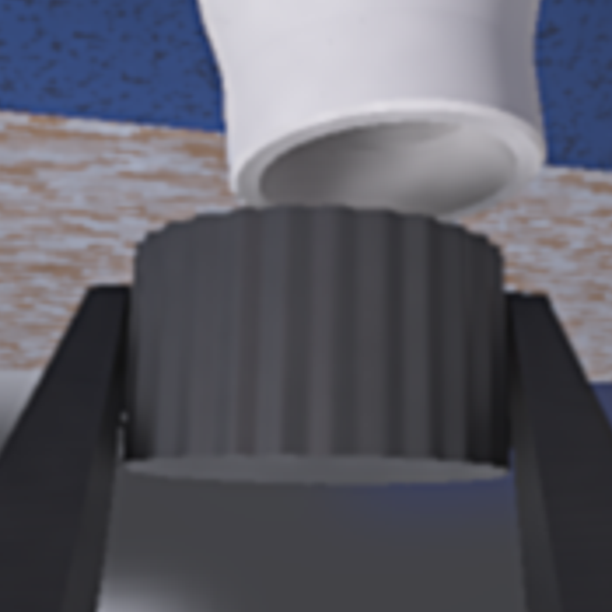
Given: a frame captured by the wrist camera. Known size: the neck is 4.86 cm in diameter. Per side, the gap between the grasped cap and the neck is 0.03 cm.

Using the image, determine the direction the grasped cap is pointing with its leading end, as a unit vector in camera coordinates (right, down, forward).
[0.01, -0.97, 0.25]

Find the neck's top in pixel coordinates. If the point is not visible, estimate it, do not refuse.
(387, 179)

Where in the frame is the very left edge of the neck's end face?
(237, 192)

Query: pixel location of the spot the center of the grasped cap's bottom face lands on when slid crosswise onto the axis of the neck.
(394, 260)

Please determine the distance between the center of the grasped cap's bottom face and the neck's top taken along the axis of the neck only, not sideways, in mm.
13.2

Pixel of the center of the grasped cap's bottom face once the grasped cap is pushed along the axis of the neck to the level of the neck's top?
(314, 179)

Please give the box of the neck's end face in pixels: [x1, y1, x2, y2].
[236, 109, 540, 233]

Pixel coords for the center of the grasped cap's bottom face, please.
(319, 261)

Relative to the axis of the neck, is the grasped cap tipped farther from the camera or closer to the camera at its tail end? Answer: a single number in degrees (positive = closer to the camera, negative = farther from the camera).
-3

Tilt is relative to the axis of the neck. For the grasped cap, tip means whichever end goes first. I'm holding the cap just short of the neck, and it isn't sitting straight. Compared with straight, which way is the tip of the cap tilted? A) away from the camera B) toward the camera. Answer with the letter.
B

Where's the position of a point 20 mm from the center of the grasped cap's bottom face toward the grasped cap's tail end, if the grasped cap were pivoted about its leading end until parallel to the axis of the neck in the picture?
(328, 394)

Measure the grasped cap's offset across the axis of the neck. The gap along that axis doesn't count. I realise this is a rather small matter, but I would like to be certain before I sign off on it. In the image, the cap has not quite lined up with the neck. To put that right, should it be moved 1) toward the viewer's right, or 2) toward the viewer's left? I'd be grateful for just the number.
1

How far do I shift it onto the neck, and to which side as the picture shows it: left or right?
11.2 mm to the right

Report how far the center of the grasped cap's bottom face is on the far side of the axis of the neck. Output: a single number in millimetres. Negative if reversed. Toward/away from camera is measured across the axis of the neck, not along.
-2.3

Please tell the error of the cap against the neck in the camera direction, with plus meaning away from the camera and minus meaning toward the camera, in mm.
-2.3 mm

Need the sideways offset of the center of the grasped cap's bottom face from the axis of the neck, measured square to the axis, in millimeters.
11.4
